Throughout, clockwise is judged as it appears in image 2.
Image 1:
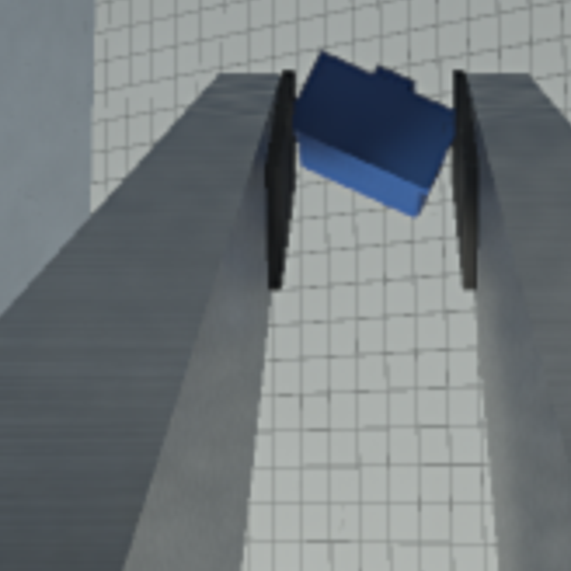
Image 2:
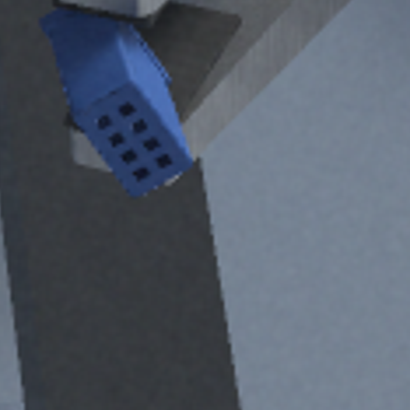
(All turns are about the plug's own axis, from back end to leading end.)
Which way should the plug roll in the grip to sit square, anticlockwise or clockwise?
Clockwise

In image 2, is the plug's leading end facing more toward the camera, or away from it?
Toward

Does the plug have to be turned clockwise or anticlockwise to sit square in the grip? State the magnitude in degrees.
25 degrees clockwise
